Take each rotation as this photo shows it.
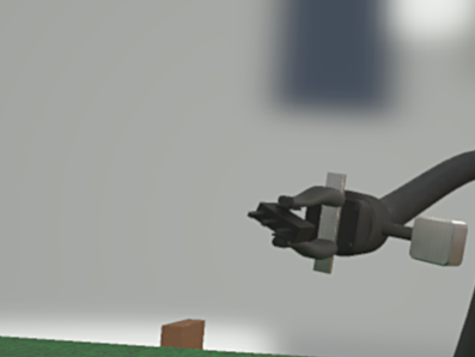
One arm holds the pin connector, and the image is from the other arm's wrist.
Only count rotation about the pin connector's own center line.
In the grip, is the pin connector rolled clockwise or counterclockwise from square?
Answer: Clockwise
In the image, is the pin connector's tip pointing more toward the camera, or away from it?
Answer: Toward
